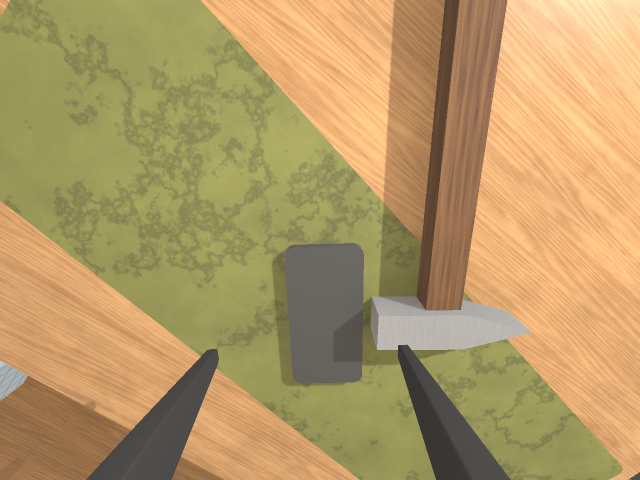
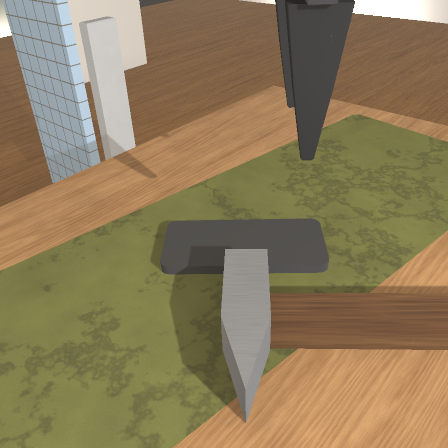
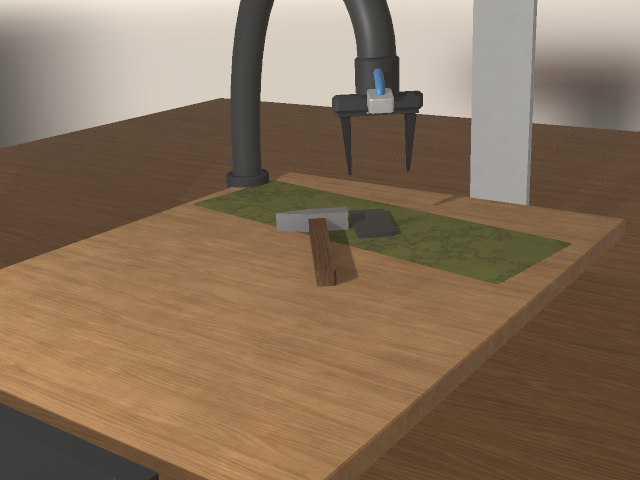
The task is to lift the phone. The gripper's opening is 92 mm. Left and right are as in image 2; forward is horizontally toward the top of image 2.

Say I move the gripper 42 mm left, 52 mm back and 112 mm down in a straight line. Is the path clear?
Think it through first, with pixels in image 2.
Path of the gripper's tip: [298, 130] to [246, 291]
Height above the table: 103 mm to -9 mm
After 84 mm, a finger hits the hammer at [263, 275].
Answer: No.
